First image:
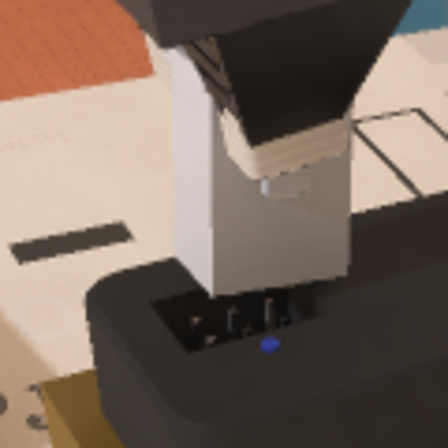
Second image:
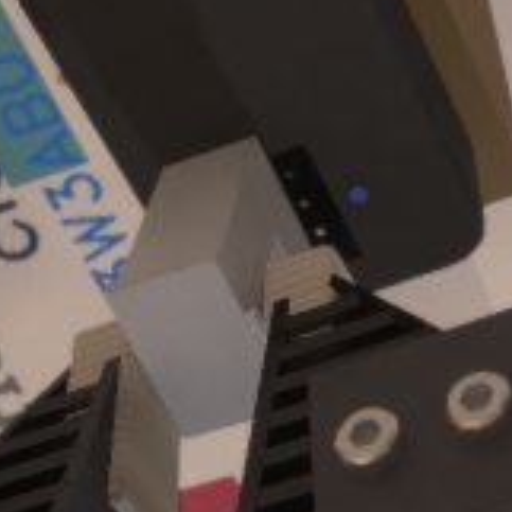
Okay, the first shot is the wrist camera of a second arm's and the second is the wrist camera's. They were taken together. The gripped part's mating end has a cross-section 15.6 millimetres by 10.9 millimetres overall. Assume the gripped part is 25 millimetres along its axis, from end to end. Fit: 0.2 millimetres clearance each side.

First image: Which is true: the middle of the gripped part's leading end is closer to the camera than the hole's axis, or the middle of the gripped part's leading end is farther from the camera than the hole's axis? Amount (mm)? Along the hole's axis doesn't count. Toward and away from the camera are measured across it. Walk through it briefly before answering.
The first image: tip at (261, 267), hole at (239, 308)
The second image: tip at (240, 210), hole at (286, 218)
Let g be the gap along the axis, d the offset away from the first image's camera, and s the offset to the right in the first image
s ≈ 2.8 mm
In the first image it looks 4.3 mm out along the axis: 0.84 g + 0.54 d = 4.3
In the second image it looks -4.9 mm across the axis (right is positive): -0.99 d - 0.1 s = -4.9
Solving: g = 2.1 mm, d = 4.7 mm
Answer: 4.7 mm farther
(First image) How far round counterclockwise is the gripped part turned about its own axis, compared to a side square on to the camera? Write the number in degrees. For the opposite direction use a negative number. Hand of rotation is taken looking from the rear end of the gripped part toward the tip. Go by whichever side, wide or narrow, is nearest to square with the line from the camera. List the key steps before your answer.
Across its tip, its midline runs from (193, 277) to (326, 257)
Square to the camera, that would run from (188, 265) to (333, 269)
So it's rolled about 23° counterclockwise
Answer: 23
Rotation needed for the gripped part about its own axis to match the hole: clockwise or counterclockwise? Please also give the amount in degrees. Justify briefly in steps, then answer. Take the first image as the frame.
Across its tip, its midline runs from (193, 277) to (326, 257)
Matched to the hole, that would run from (193, 277) to (326, 257)
So it's rolled about 0°
Answer: 0°
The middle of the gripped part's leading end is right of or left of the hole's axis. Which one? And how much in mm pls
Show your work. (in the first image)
Tip at (261, 267), hole at (239, 308)
Gap along the axis ≈ 2.2 mm
Pushed straight in, it lands at (262, 284)
Its miss has a component of 26.0 px right
Scale that way ≈ 9.34 px/mm
Offset = 26.0 / 9.34 = 2.8 mm
Answer: 2.8 mm right
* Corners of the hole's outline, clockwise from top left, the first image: (147, 301), (286, 266), (329, 314), (187, 353)
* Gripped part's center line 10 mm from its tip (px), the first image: (262, 184)
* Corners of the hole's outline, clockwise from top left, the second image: (207, 179), (303, 143), (363, 255), (270, 288)
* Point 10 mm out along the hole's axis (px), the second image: (284, 275)
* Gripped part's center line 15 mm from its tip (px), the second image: (217, 290)
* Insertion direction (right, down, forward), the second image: [0.03, -0.46, 0.88]
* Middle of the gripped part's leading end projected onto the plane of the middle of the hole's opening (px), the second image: (241, 199)
